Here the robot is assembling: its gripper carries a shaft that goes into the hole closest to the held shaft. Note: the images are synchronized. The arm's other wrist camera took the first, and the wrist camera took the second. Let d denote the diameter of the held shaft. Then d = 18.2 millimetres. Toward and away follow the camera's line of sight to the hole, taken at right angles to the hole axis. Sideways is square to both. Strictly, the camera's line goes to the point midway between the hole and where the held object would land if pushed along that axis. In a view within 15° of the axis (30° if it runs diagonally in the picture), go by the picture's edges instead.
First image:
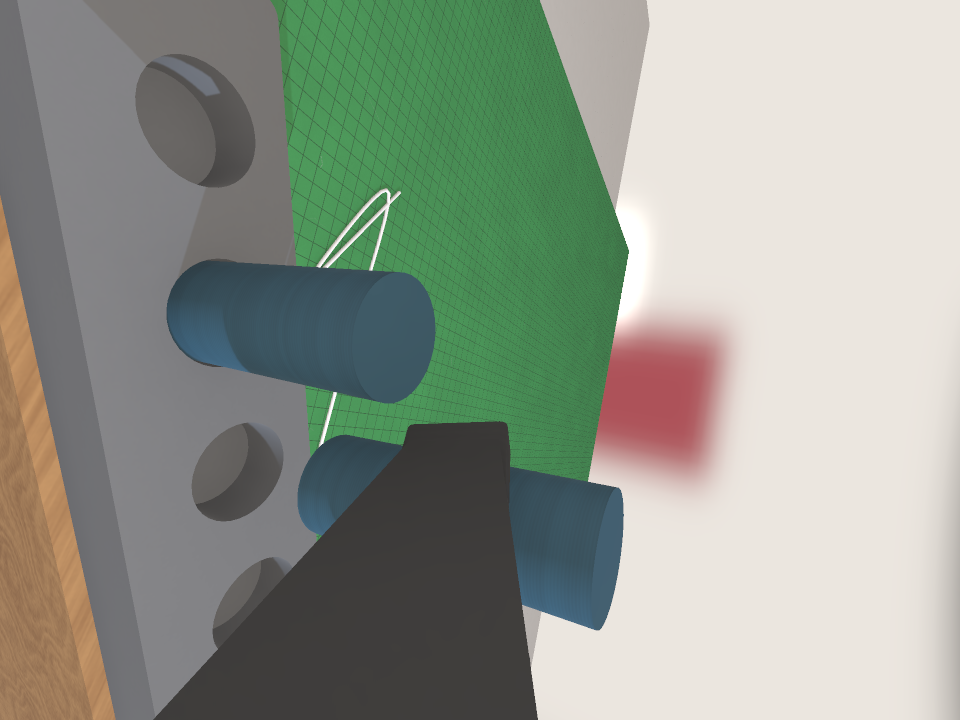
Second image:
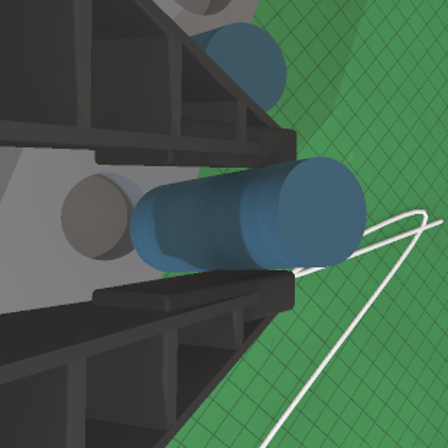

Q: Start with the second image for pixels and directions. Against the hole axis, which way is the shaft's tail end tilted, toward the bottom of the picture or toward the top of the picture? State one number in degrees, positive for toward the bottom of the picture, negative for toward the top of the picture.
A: -3.8
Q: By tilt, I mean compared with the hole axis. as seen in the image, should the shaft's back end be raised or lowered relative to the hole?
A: it should be lowered.
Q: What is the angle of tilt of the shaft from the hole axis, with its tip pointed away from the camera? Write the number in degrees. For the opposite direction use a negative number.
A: -1.2
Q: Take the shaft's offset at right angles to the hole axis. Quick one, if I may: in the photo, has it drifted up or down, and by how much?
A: Down, 2.2 mm
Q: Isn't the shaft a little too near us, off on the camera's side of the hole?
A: No
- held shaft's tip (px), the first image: (337,483)
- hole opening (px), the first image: (241,471)
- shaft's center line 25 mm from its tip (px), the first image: (451,513)
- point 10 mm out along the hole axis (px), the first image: (277,484)
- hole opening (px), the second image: (107,216)
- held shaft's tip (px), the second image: (173,228)
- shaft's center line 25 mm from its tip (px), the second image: (240,220)
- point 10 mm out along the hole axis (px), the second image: (127,216)
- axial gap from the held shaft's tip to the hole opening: 18.8 mm
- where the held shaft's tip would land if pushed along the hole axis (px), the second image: (132,226)
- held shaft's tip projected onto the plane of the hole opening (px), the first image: (269,460)
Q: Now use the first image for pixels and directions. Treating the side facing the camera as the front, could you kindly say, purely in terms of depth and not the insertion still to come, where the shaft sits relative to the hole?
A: Behind it
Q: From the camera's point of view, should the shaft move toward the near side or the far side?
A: Toward the near side.
